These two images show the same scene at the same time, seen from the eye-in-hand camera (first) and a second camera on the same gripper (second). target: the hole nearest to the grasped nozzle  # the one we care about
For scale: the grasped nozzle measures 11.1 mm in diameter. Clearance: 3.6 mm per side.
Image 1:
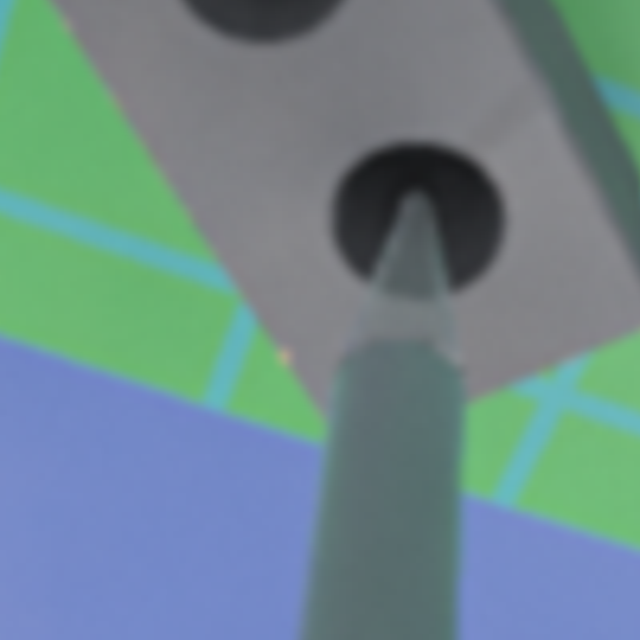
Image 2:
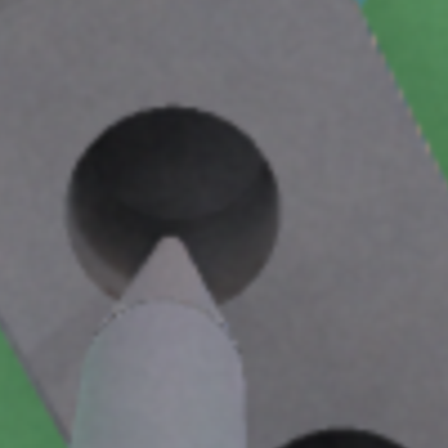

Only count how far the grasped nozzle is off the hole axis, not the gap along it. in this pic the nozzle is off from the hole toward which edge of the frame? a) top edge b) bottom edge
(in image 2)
b

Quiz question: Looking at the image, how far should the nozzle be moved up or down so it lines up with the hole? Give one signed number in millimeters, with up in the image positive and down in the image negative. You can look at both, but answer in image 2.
+2.9 mm

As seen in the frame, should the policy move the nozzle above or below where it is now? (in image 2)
Above
